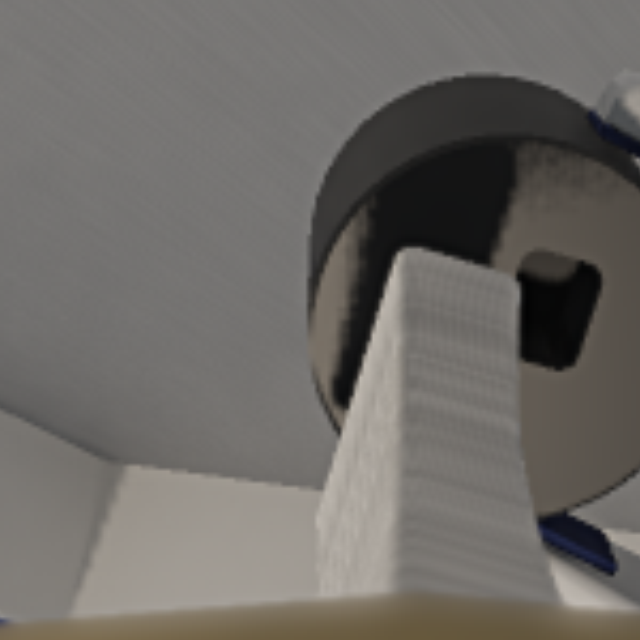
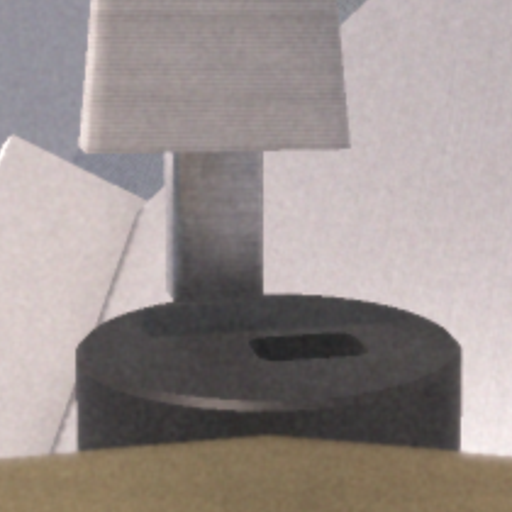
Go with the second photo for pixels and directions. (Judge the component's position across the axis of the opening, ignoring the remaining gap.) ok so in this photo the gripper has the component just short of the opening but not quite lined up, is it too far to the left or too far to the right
too far to the left
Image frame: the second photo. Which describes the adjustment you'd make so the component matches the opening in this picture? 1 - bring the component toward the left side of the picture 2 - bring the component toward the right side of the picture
2
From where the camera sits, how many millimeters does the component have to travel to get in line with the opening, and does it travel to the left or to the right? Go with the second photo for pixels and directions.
8 mm, to the right
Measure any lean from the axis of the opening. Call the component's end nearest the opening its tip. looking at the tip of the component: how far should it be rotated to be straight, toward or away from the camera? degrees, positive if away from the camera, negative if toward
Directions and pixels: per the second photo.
+3°
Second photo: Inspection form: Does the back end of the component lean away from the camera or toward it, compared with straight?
The back end leans 3° away from the camera.
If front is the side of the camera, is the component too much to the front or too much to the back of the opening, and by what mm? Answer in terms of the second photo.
Too much to the back, 8 mm.
